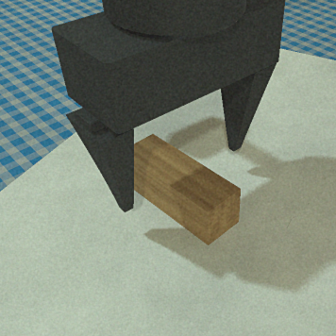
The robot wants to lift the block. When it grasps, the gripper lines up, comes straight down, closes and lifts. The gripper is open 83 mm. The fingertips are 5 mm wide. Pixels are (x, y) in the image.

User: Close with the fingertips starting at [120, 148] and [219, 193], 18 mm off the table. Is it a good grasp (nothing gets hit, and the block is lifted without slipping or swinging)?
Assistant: No
